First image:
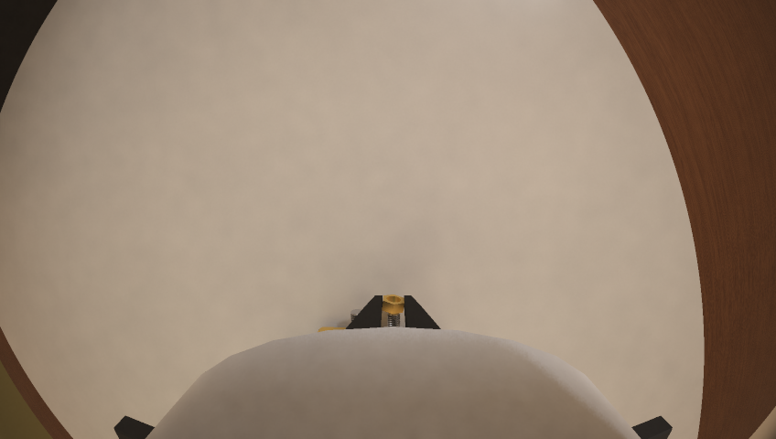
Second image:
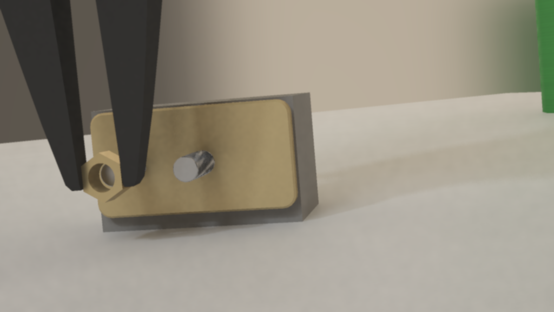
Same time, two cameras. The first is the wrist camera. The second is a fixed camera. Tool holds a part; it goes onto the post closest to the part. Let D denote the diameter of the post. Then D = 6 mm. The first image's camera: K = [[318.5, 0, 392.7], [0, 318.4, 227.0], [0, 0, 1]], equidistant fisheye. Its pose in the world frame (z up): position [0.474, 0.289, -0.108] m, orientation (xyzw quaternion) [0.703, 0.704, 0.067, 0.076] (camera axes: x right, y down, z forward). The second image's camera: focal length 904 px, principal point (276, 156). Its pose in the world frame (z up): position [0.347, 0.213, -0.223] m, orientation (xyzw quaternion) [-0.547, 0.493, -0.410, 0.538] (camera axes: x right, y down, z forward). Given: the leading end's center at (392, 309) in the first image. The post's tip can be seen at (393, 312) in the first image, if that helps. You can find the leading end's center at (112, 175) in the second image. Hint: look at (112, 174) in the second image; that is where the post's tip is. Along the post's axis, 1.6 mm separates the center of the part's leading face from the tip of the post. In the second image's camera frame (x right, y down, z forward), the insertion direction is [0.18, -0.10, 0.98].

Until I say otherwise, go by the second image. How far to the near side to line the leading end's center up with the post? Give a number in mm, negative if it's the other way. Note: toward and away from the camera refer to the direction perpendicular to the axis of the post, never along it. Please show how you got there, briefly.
The second image: leading end at (112, 175), post at (112, 174)
The first image: leading end at (392, 309), post at (393, 312)
Let g be the gap along the axis, d the offset away from the second image's camera, and s the offset downward in the second image
s ≈ 0.2 mm
In the second image it looks 0.0 mm out along the axis: 0.37 g + 0.93 d = 0.0
In the first image it looks 1.5 mm out along the axis: 0.89 g + 0.1 d + 0.44 s = 1.5
Solving: g = 1.7 mm, d = -0.7 mm
Answer: -0.7
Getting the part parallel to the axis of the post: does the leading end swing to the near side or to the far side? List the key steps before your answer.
If it were straight, the part would be seen about 22° from end-on
It's seen about 29° from end-on
Its back end leans 29 - 22 = 7° to the far side, so its leading end points to the near side
Answer: Far side
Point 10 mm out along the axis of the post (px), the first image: (393, 292)
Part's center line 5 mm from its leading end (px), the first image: (393, 299)
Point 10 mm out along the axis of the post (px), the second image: (95, 179)
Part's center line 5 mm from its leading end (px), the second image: (101, 177)
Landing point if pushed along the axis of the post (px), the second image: (114, 174)
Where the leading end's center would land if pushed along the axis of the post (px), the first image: (392, 312)
